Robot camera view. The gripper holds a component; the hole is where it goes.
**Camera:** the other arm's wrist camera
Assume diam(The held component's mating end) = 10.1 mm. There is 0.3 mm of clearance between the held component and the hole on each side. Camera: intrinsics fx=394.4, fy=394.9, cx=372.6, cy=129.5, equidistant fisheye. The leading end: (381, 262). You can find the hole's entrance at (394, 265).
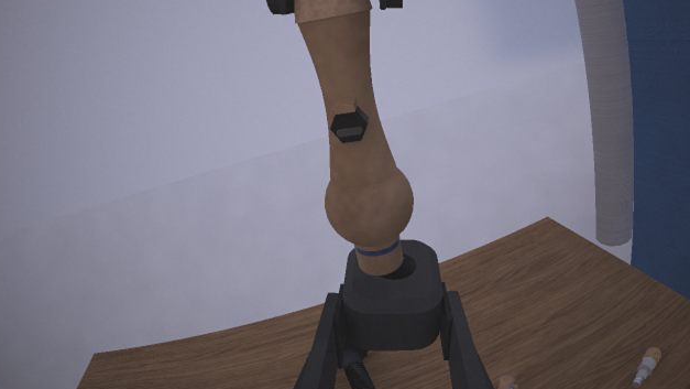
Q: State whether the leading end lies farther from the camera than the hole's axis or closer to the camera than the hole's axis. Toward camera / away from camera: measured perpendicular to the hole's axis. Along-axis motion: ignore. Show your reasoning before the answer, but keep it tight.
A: Leading end at (381, 262), hole at (394, 265)
Gap along the axis ≈ 6.5 mm
Pushed straight in, it lands at (381, 283)
Its miss has a component of 17.2 px closer to the camera
Scale that way ≈ 2.65 px/mm
Offset = 17.2 / 2.65 = 6.5 mm
So: Closer
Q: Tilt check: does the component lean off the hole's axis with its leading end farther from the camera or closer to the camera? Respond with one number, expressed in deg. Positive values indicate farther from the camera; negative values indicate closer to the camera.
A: -1
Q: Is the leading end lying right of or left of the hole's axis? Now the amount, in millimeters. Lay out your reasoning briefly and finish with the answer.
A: Leading end at (381, 262), hole at (394, 265)
Gap along the axis ≈ 6.5 mm
Pushed straight in, it lands at (381, 283)
Its miss has a component of 13.4 px left
Scale that way ≈ 4.15 px/mm
Offset = 13.4 / 4.15 = 3.2 mm
So: 3.2 mm left
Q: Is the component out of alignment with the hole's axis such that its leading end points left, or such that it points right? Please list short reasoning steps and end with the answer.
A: Leading end at (381, 262)
50 mm back along its center line: (337, 35)
If it were straight, that would be at (373, 32)
The difference has a component of 36.5 px left
At about 5.57 px/mm, that's 36.5 / 5.57 = 6.6 mm
Its tail end leans asin(6.6 / 50) = 8° that way, so its leading end points right
So: Right
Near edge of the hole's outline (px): (395, 279)
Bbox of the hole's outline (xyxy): [373, 252, 416, 279]
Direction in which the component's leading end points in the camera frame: [0.17, 0.93, 0.32]
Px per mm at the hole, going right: 4.0
